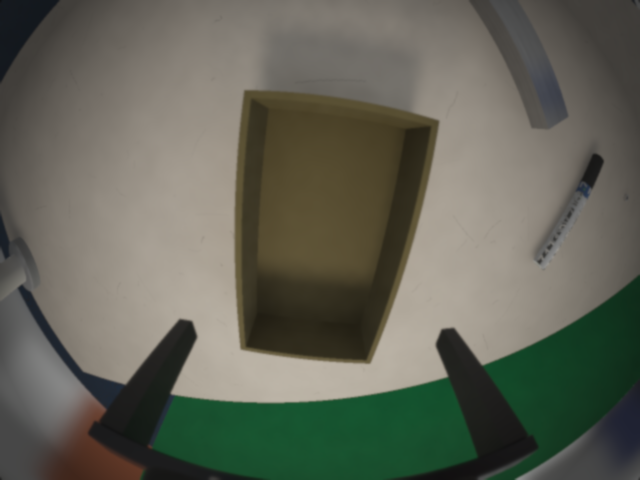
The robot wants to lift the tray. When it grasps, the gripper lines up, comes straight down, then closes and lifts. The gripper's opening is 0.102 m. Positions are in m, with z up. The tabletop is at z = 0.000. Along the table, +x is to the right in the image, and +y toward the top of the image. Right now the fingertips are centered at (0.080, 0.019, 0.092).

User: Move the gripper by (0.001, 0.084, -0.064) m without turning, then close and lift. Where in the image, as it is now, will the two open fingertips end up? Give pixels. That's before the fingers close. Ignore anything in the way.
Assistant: (227, 120) and (415, 126)

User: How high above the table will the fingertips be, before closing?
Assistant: 0.028 m

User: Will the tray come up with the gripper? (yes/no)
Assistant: no
